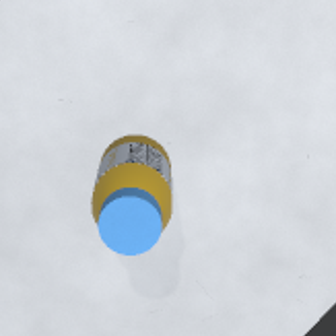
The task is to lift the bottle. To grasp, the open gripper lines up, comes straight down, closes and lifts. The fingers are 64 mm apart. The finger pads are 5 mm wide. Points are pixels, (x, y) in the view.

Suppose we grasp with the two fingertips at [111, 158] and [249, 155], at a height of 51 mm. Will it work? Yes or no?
No
